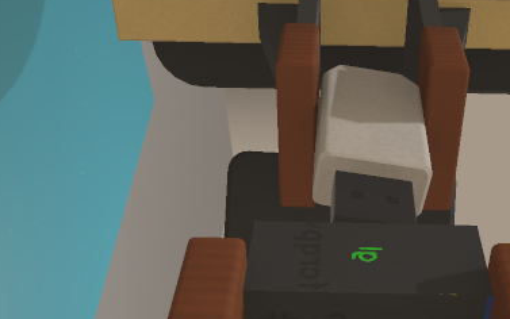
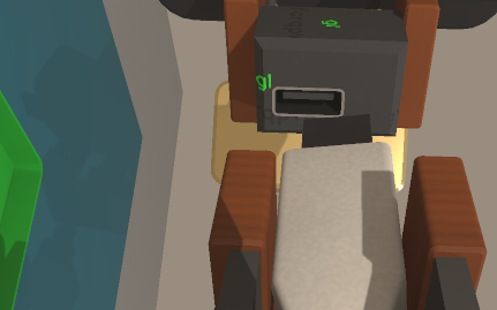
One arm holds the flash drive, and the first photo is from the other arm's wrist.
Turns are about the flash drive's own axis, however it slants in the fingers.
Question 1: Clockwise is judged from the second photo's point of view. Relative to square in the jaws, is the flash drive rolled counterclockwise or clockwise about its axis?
Counterclockwise
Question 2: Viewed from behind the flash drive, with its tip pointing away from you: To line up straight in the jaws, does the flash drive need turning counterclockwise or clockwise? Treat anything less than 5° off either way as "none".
Clockwise
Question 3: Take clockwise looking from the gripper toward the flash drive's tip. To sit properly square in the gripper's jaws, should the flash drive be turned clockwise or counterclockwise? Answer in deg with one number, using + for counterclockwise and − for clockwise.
-8
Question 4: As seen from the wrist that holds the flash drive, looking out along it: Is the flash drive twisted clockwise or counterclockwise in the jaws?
Counterclockwise
